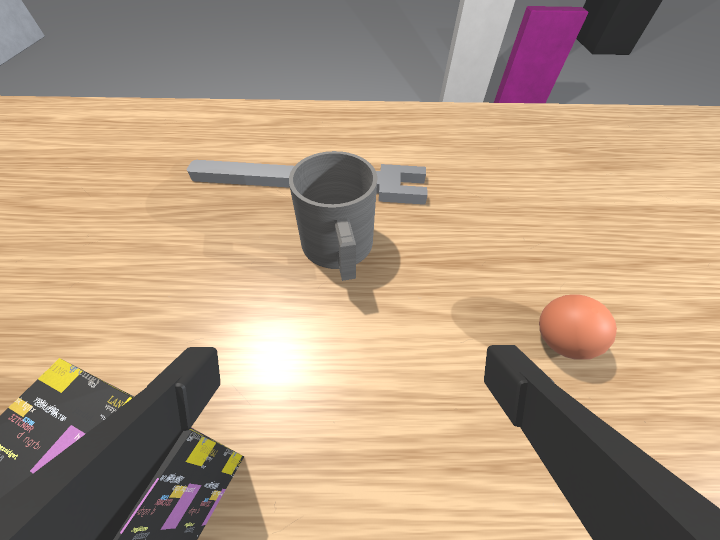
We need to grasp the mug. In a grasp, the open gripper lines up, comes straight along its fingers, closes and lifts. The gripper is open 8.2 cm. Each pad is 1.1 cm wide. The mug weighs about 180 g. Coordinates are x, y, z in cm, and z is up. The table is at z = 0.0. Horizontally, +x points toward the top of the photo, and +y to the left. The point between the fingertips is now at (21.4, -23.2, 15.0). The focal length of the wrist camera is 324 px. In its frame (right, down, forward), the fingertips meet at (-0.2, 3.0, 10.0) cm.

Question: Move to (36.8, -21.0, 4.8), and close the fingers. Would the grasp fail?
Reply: No

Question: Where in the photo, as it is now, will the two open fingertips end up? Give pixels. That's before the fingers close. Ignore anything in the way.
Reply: (281, 229) and (378, 229)

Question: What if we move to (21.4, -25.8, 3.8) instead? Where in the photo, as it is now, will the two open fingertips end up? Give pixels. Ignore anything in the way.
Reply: (328, 434) and (467, 432)

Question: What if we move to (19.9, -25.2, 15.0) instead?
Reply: (280, 417) and (568, 414)

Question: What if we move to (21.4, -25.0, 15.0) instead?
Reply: (280, 366) and (543, 364)

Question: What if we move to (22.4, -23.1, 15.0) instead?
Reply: (227, 334) and (477, 333)
